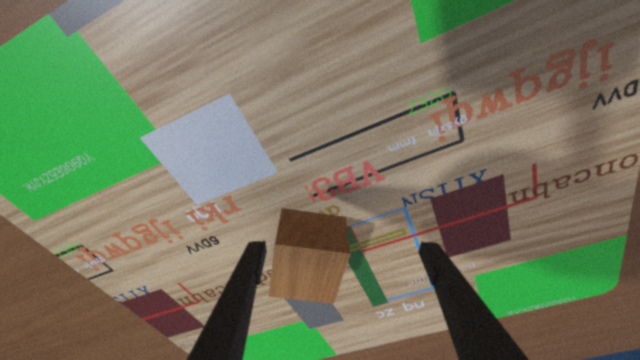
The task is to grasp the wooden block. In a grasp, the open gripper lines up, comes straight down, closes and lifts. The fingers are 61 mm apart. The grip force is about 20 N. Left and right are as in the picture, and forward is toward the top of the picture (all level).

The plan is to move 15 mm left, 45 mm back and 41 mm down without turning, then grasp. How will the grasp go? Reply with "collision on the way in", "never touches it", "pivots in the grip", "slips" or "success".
success

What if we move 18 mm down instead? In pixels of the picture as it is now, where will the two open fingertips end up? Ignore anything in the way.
(273, 216) and (406, 217)

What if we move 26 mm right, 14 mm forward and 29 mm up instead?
(336, 285) and (552, 286)

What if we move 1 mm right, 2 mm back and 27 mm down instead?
(278, 207) and (403, 208)

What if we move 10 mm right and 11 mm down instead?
(294, 227) and (435, 228)

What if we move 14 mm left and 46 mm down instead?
(254, 184) and (367, 184)

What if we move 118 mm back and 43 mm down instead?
(291, 317) and (372, 317)
